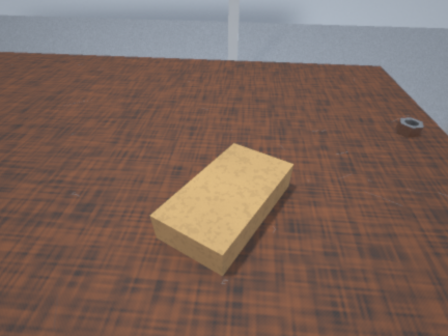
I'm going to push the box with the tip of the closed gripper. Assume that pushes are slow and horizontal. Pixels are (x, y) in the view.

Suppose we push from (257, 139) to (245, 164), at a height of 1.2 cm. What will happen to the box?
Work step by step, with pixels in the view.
In the view, it goes mostly down.
The center of mass is at (229, 198).
The push's line passes through the center of mass.
Pushing down, through the center of mass, slides it with almost no turn.
Answer: It slides along with almost no turn.
